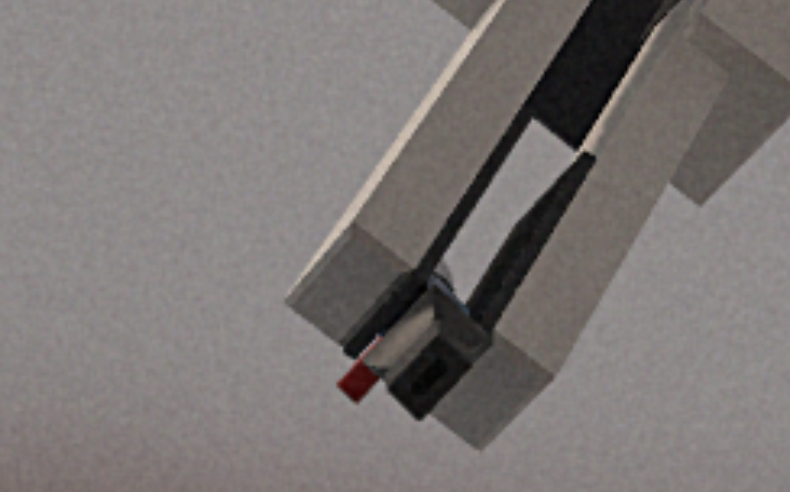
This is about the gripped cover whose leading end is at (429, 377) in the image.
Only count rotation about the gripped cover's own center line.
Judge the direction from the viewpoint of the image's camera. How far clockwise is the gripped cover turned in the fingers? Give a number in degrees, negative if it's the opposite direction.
+6
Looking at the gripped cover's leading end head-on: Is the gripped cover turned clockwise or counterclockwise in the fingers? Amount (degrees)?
Clockwise, 6°
